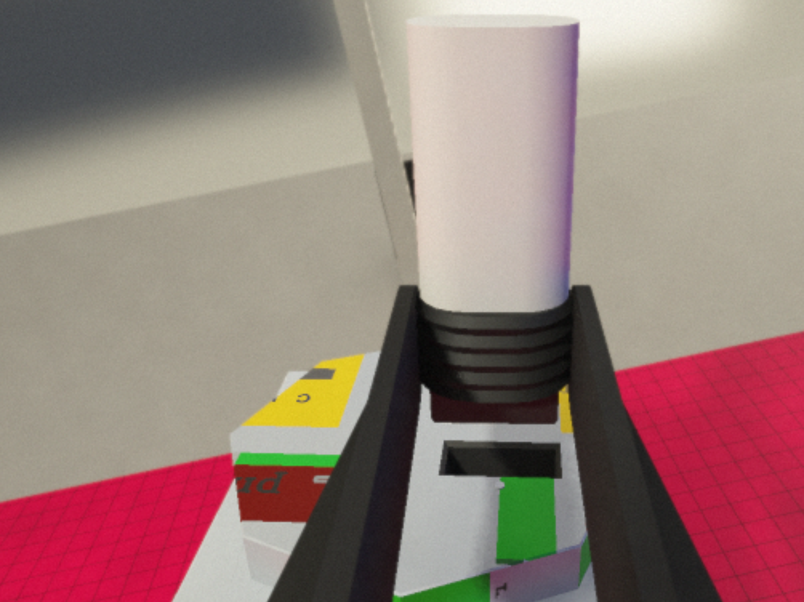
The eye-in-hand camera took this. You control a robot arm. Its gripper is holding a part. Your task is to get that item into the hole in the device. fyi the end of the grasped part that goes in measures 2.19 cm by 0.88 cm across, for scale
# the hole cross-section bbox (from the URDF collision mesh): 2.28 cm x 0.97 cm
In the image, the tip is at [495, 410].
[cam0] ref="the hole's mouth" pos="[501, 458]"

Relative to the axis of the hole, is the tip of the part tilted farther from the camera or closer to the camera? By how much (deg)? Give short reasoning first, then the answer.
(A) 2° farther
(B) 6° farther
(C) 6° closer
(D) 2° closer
If it were straight, the part would be seen about 55° from end-on
It's seen about 57° from end-on
Its back end leans 57 - 55 = 2° farther from the camera, so its tip points closer to the camera
So: D
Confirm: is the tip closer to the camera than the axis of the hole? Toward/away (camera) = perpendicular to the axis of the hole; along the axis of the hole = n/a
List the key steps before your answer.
Tip at [495, 410], hole at [501, 458]
Gap along the axis ≈ 21.5 mm
Pushed straight in, it lands at [495, 503]
Its miss has a component of 44.8 px closer to the camera
Scale that way ≈ 3.27 px/mm
Offset = 44.8 / 3.27 = 13.7 mm
So: yes
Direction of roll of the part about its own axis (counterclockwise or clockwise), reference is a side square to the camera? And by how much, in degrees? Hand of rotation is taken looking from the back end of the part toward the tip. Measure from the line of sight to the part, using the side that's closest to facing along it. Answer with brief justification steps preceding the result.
Across its tip, its midline runs from [436, 409] to [553, 411]
Square to the camera, that would run from [436, 410] to [553, 410]
So it's rolled about 2° clockwise
So: 2° clockwise
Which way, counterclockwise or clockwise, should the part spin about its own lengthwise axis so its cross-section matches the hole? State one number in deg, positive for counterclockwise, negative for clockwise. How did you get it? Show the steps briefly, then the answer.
Across its tip, its midline runs from [436, 409] to [553, 411]
Matched to the hole, that would run from [436, 409] to [553, 411]
So it's rolled about 0°
So: 0
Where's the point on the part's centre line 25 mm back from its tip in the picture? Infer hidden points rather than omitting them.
[494, 281]
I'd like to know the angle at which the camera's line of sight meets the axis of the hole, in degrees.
52
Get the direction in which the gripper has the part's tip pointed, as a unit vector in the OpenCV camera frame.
[0.00, 0.89, 0.45]
